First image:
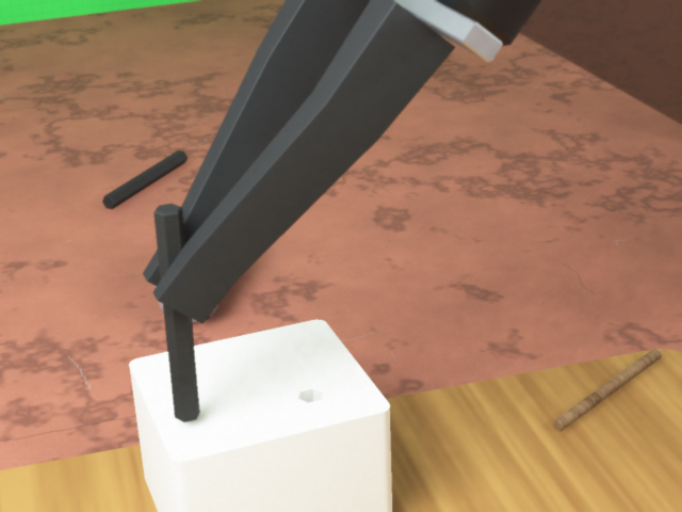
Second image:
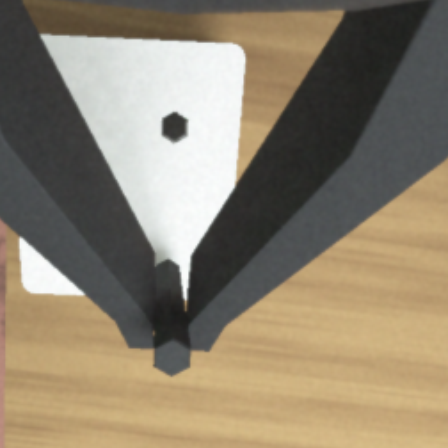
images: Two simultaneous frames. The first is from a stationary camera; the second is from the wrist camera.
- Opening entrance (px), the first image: (310, 395)
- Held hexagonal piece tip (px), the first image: (187, 416)
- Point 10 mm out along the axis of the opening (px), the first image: (309, 369)
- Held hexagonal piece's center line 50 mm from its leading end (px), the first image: (174, 276)
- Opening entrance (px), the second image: (174, 127)
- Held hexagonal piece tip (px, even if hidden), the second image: (168, 271)
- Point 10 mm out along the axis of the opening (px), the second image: (174, 127)
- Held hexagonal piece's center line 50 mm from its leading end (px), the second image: (170, 322)
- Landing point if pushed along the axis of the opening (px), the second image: (168, 269)
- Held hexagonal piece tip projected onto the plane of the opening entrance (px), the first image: (188, 424)

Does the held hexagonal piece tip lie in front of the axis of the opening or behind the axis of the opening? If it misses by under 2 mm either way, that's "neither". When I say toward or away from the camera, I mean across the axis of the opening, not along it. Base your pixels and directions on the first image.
In front

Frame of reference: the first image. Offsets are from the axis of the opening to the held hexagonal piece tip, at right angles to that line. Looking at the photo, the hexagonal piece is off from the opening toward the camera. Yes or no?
Yes

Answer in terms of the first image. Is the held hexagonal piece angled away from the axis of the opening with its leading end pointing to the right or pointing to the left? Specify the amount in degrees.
Left, 0.9°

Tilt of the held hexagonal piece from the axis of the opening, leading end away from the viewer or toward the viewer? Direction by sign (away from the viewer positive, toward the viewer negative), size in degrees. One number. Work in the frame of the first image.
1.0

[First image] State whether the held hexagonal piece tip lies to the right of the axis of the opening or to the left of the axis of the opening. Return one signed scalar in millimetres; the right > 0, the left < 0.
-40.1

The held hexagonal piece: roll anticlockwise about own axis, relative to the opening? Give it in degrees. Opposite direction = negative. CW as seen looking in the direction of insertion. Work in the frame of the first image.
0.0
